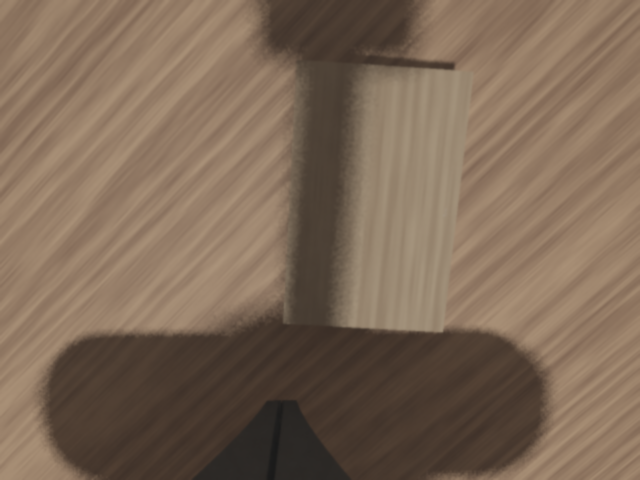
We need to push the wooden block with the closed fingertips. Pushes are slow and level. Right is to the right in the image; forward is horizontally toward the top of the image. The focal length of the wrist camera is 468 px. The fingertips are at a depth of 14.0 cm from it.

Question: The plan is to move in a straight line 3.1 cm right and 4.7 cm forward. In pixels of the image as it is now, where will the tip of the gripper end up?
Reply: (390, 255)

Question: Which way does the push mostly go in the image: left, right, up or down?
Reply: up

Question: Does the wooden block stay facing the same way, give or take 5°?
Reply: No.
